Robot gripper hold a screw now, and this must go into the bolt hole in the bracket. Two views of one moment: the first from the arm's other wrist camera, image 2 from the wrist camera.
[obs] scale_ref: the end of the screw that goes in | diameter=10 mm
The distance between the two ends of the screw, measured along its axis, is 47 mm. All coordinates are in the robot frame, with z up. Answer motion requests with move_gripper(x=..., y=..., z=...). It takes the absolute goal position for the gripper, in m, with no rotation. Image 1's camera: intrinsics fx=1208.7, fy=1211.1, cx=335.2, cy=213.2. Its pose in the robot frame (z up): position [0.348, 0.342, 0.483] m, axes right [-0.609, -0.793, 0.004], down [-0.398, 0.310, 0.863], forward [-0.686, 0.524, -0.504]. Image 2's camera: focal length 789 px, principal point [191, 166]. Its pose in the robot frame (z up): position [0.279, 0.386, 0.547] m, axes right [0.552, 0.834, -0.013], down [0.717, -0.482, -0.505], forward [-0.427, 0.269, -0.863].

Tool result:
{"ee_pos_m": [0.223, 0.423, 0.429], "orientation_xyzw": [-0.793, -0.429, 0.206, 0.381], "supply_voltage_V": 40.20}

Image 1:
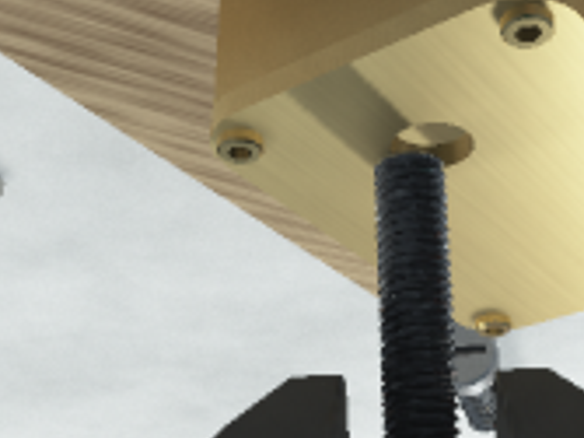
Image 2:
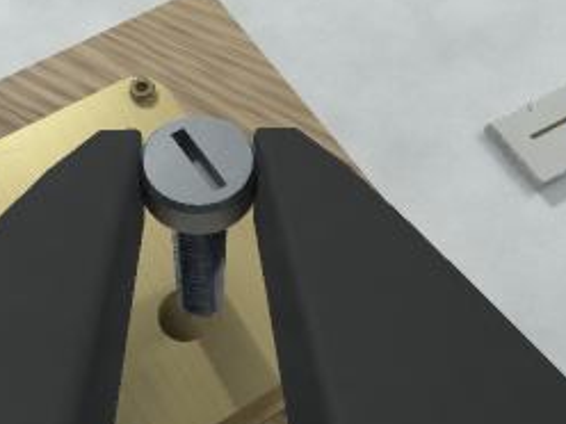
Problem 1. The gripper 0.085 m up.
move_gripper(x=0.223, y=0.423, z=0.514)

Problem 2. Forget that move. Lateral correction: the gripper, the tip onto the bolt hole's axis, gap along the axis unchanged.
move_gripper(x=0.224, y=0.418, z=0.429)
